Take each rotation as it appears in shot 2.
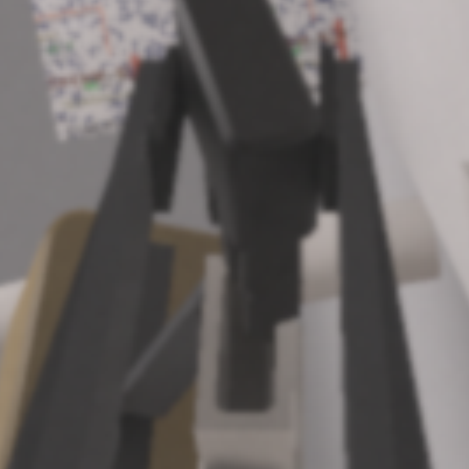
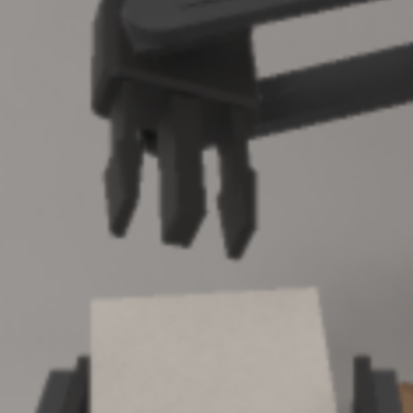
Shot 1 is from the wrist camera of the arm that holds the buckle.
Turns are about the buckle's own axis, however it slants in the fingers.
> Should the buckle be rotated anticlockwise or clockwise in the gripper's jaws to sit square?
anticlockwise
